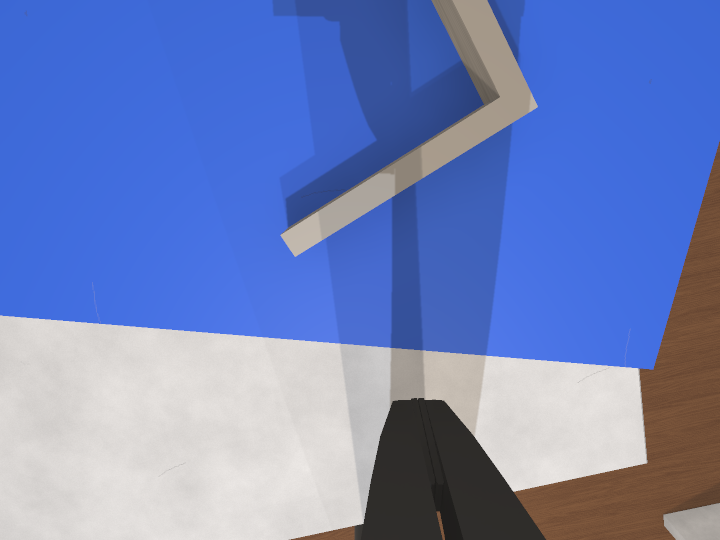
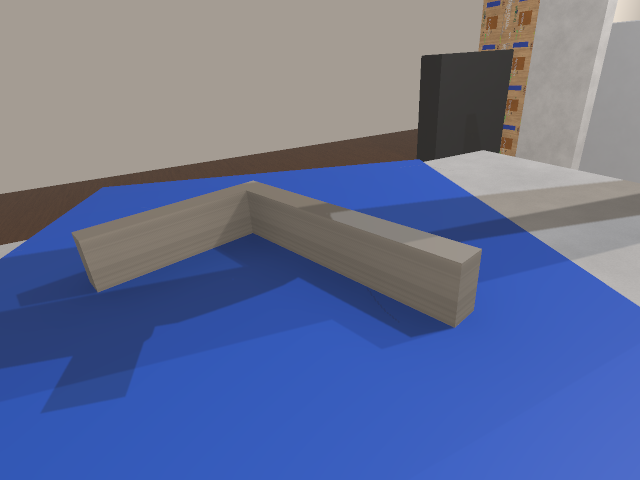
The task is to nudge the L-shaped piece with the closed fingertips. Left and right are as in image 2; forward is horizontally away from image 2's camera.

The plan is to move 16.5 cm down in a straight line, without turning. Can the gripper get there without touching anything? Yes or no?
No
